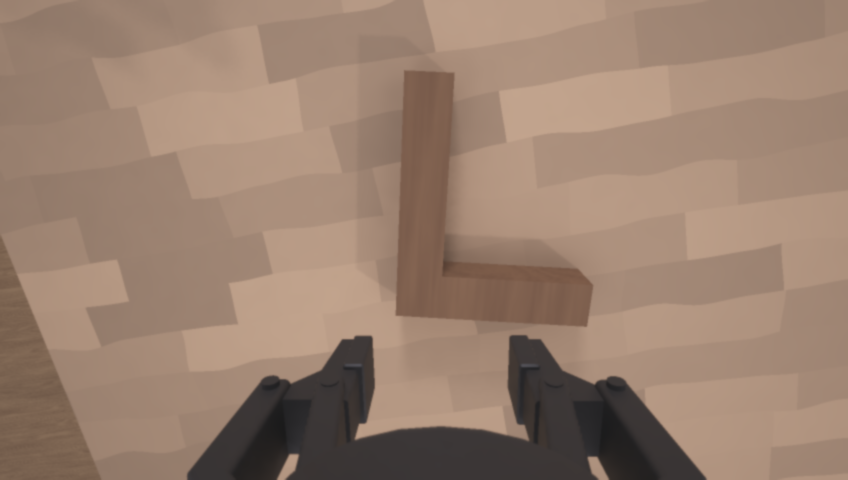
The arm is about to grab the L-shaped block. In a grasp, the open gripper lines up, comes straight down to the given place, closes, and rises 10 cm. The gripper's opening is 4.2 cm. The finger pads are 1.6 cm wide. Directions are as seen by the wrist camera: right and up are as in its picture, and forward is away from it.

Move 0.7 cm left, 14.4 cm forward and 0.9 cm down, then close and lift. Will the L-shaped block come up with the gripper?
No

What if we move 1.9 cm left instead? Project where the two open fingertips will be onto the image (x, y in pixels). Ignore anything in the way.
(313, 361) and (447, 362)

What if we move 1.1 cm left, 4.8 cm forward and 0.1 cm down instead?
(360, 334) and (460, 334)
